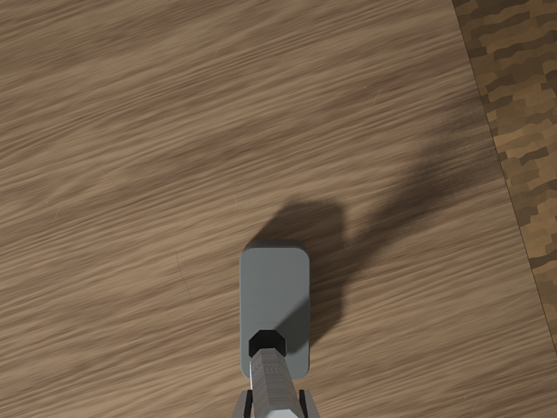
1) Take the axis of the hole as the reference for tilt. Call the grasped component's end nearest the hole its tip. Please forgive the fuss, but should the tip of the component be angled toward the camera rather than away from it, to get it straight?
Yes
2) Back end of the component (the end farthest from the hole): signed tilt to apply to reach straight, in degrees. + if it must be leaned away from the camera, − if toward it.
7°
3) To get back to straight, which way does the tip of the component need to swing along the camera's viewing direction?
Toward the camera
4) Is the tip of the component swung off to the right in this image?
No.
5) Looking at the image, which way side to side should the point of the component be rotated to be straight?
Right
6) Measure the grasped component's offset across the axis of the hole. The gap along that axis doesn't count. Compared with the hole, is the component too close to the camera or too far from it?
Too far
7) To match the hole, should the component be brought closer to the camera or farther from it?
Closer
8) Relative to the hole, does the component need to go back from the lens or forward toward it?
Forward toward the lens, 5.1 mm.
